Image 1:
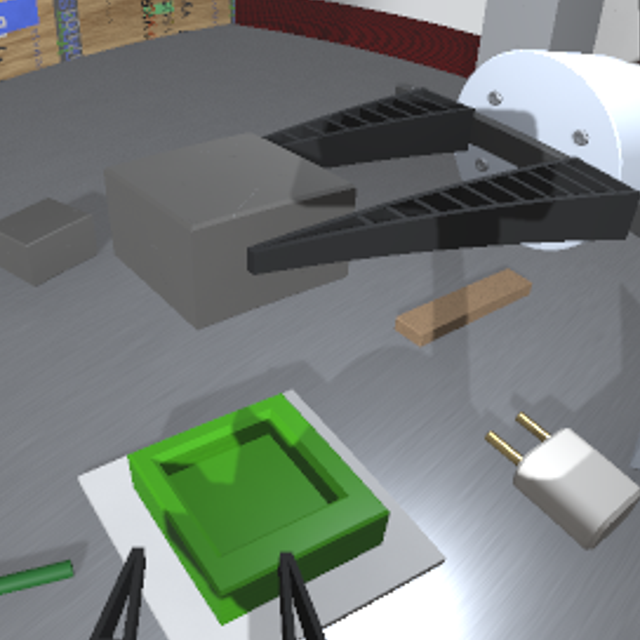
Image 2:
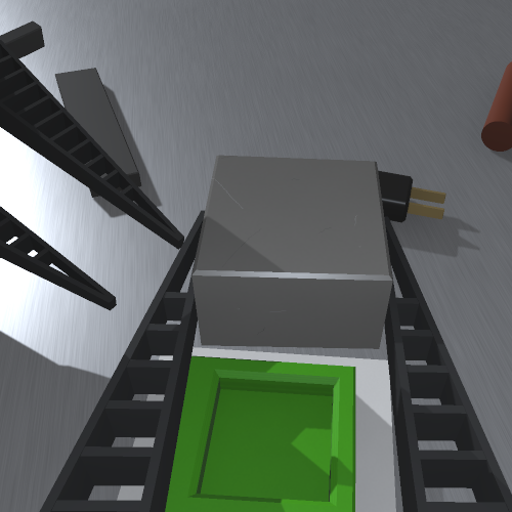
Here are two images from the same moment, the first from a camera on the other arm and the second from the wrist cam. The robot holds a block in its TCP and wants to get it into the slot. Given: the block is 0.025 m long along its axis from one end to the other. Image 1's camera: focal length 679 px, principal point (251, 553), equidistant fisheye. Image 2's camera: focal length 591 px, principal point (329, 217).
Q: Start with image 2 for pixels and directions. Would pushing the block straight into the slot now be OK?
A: No. Turn the block 3.2 deg clockwise, as seen from its upper end. Shift the block 5.9 mm left and 1.7 mm towards the camera. Then slide it straight in.
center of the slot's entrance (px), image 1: (247, 476)
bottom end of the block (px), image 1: (227, 265)
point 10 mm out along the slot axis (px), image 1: (247, 453)
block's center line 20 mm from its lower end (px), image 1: (225, 189)
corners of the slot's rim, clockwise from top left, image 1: (158, 459), (269, 413), (340, 494), (221, 550)
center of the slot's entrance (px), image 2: (270, 431)
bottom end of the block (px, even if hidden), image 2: (293, 282)
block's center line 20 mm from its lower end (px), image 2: (295, 224)
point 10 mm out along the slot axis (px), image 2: (270, 416)
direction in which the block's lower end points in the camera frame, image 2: [-0.06, 0.74, 0.67]
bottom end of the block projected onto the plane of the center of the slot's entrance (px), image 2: (288, 426)
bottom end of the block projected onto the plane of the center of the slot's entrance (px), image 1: (231, 466)
